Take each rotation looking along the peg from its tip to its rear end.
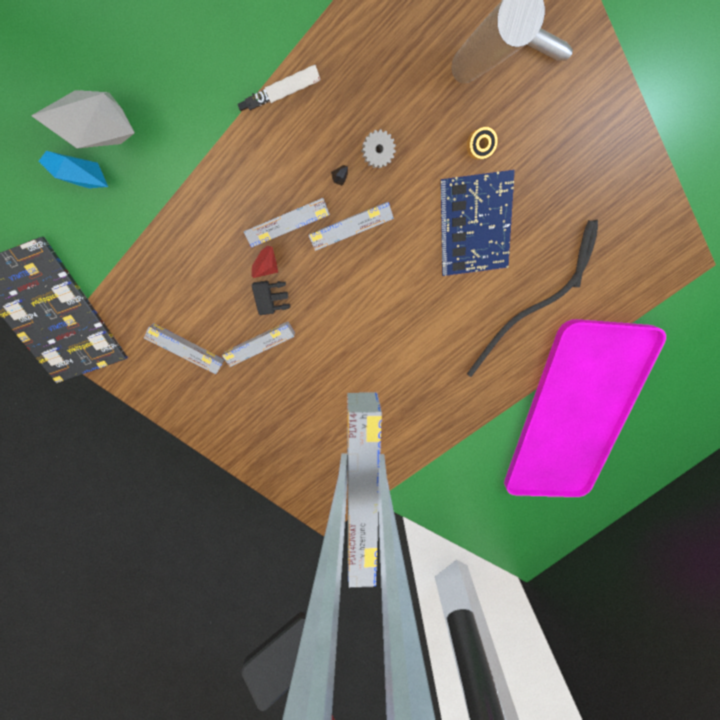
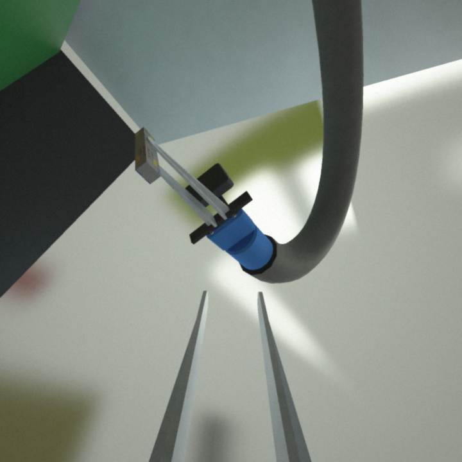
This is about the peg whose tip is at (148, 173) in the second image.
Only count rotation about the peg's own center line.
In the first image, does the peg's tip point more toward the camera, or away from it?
Away
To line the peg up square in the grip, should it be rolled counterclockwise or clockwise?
Counterclockwise
